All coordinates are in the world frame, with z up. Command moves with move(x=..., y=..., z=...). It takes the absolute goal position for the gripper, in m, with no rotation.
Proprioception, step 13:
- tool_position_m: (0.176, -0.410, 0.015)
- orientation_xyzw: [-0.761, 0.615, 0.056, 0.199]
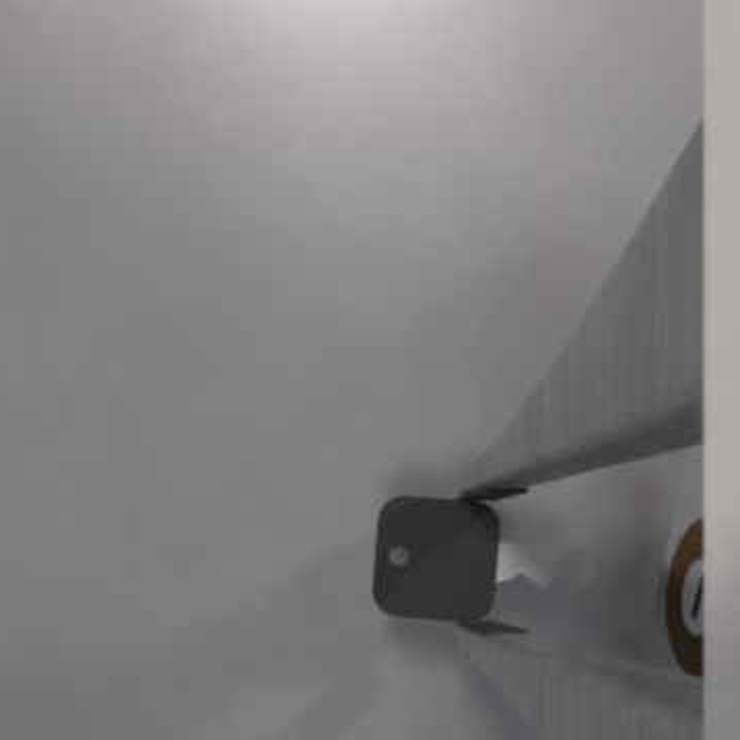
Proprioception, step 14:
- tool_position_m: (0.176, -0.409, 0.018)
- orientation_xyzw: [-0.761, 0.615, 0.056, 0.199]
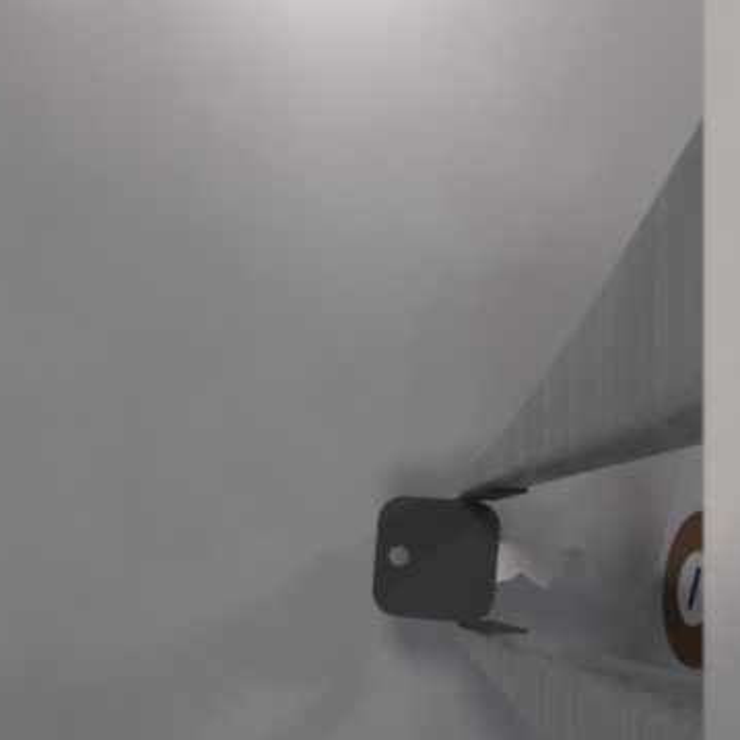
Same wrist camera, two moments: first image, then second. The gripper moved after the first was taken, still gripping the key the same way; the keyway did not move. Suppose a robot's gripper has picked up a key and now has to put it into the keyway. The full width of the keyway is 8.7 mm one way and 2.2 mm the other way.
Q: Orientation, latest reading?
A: [-0.761, 0.615, 0.056, 0.199]
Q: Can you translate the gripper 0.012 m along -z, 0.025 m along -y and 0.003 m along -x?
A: move(x=0.173, y=-0.434, z=0.006)
